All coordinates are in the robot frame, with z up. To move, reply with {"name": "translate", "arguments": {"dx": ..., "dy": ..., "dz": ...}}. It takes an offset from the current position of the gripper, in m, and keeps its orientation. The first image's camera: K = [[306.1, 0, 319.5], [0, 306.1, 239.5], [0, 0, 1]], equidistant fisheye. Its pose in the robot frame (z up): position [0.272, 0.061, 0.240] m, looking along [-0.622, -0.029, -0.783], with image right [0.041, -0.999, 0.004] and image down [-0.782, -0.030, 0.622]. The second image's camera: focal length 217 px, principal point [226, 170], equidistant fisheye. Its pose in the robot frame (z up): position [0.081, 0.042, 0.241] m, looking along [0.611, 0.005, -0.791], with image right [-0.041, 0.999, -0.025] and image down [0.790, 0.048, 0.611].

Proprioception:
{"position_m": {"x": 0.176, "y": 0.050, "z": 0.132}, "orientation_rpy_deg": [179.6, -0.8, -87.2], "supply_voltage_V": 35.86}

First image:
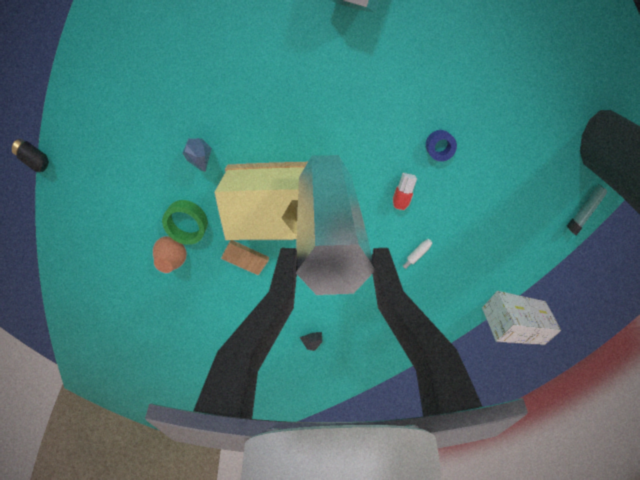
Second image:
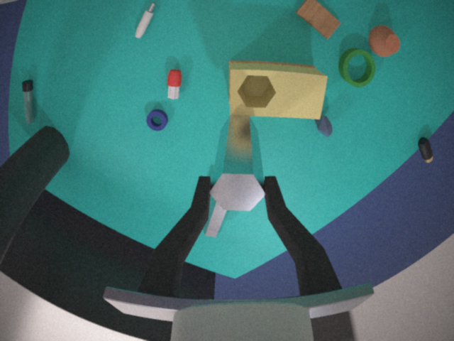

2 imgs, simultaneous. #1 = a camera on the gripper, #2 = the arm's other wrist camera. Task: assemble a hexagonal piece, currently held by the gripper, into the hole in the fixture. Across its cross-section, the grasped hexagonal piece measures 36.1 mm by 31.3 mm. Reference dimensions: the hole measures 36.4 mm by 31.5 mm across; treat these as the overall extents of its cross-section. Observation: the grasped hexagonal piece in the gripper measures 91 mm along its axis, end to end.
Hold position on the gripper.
{"name": "translate", "arguments": {"dx": 0.000, "dy": 0.000, "dz": 0.000}}
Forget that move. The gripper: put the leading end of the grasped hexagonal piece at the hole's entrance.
{"name": "translate", "arguments": {"dx": -0.038, "dy": 0.014, "dz": -0.005}}
